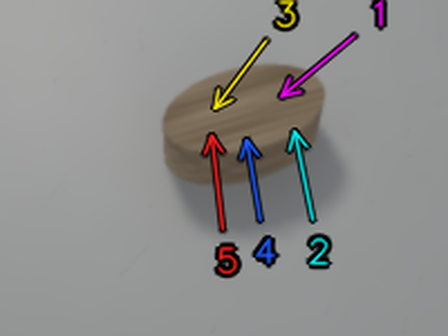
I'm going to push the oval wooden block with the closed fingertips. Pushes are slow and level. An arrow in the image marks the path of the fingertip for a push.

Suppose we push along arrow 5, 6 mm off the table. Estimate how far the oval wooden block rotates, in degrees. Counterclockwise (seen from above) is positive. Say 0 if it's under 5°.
-34
